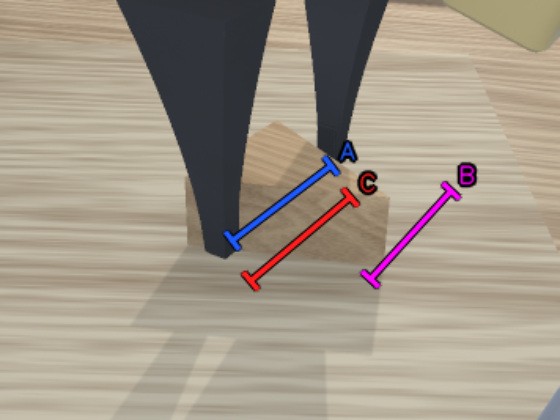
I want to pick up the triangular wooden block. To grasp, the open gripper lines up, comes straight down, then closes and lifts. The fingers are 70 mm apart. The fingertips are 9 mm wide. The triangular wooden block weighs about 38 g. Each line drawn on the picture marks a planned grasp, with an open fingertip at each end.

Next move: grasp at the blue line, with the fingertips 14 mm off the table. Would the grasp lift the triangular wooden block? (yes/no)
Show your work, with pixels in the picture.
Open fingertips: [232, 240] and [331, 165]
Way in: clear.
The fingers overlap it by 16 mm from their tips.
Width at the pads: 41 mm
Once gripped, the pads press on it about 25° from head-on.
Weight: about 38 g
Center of mass: [281, 196], 2 mm horizontally from the middle of where it's gripped
The pads can hold that.
Answer: yes
